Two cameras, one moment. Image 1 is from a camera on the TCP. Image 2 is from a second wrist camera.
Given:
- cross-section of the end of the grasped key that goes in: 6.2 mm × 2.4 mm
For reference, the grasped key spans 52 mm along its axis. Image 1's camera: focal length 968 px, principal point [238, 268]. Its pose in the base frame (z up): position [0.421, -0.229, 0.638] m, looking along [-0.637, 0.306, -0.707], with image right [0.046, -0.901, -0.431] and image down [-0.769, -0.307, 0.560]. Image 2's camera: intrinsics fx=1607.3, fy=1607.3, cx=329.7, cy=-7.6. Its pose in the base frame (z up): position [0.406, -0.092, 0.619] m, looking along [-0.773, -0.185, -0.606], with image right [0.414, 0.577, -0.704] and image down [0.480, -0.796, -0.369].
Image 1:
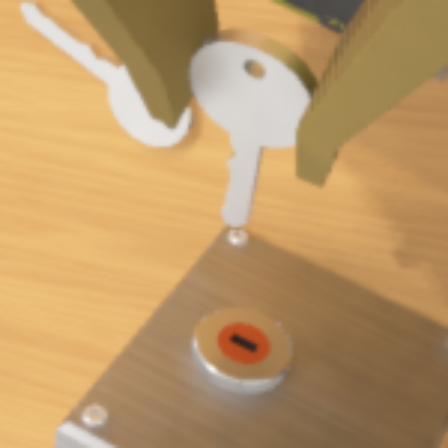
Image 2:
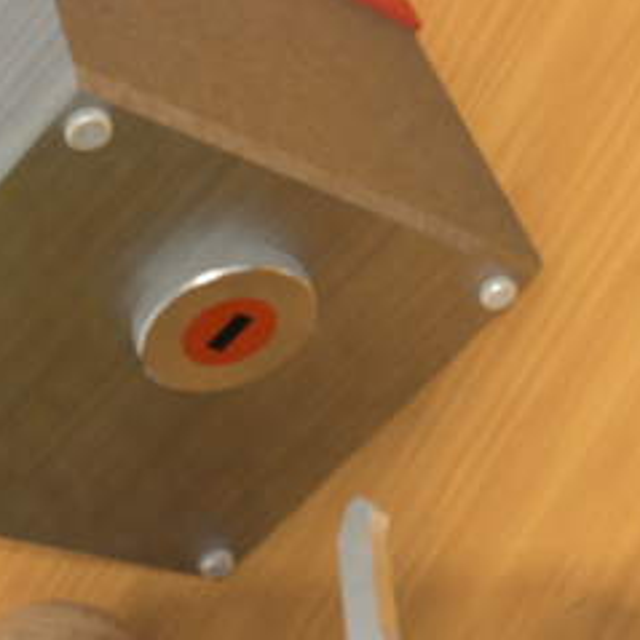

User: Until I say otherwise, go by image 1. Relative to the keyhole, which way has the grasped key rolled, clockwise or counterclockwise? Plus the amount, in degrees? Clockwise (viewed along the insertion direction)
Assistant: counterclockwise, 3°
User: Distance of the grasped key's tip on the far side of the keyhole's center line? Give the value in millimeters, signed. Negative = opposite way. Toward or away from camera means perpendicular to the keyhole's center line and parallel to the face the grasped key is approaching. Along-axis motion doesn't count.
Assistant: +1.9
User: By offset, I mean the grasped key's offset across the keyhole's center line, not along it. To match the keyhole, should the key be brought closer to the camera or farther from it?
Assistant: Closer
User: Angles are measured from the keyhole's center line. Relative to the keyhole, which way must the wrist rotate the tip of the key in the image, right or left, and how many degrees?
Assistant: Left, 2 degrees
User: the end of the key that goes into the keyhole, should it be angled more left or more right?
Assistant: left
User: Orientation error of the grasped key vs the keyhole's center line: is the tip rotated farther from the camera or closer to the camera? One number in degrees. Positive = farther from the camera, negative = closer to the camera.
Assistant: +17
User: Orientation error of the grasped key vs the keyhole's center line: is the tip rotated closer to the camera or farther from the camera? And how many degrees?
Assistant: farther, 17°
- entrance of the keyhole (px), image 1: [243, 343]
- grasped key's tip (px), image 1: [233, 221]
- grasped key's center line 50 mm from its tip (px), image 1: [261, 49]
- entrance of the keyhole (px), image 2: [229, 332]
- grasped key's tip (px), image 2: [361, 505]
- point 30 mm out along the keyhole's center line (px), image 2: [303, 543]
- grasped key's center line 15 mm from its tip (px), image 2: [376, 625]
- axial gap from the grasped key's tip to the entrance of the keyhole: 32.0 mm
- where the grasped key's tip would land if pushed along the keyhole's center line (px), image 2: [274, 281]
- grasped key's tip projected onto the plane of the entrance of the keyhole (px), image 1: [206, 326]
